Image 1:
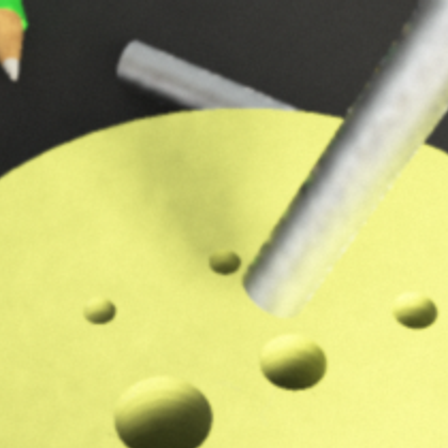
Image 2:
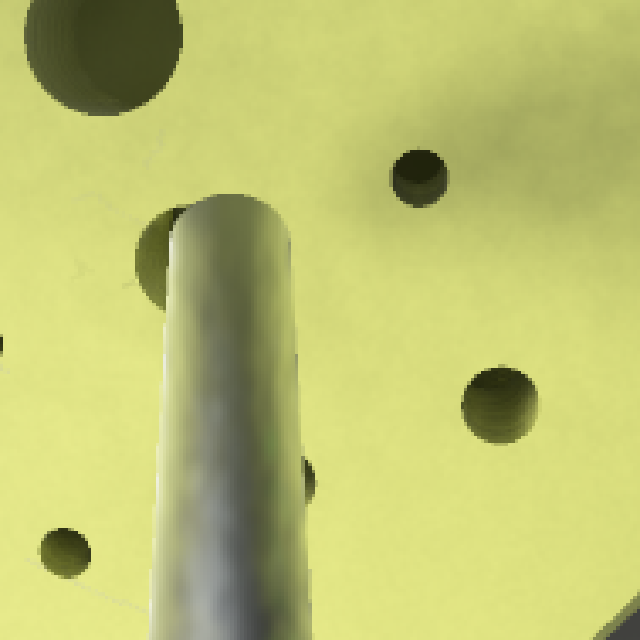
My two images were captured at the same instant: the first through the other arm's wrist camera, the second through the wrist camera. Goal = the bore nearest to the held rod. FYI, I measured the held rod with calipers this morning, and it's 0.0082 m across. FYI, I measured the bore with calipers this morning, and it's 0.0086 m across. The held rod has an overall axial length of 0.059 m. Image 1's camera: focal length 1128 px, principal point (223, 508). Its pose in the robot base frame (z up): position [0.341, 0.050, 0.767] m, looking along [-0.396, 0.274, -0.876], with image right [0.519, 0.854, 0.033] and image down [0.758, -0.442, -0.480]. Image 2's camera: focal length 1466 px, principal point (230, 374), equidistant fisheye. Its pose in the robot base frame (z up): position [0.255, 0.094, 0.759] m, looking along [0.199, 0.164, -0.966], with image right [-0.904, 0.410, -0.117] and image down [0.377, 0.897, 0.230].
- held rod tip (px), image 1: (272, 292)
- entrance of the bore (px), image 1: (293, 362)
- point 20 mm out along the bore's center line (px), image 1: (309, 253)
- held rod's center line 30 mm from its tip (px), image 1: (414, 85)
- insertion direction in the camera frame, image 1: [-0.03, 0.48, 0.88]
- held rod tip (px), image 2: (230, 244)
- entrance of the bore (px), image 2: (191, 262)
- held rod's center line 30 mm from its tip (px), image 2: (230, 569)
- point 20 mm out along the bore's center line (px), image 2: (144, 313)
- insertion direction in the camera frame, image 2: [0.12, -0.23, 0.97]
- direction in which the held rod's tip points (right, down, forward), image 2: [0.00, -0.63, 0.78]
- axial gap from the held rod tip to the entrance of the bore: 9.0 mm
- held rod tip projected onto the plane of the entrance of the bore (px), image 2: (244, 227)
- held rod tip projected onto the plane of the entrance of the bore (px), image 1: (267, 338)
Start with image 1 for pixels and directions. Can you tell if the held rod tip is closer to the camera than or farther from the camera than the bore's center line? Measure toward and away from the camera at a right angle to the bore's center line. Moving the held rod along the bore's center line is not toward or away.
farther
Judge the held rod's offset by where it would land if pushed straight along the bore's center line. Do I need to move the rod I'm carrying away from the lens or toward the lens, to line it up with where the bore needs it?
I need to move it toward the lens.
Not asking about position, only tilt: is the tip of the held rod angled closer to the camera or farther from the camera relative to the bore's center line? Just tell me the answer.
closer
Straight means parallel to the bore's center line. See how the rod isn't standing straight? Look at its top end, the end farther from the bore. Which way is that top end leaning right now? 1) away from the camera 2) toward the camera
1
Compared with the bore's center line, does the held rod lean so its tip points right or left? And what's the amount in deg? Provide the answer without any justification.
left, 23 degrees
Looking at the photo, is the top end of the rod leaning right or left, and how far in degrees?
Right, 23°
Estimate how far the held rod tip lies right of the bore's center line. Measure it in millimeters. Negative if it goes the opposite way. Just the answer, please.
-3.6
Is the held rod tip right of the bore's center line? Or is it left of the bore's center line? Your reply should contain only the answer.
left
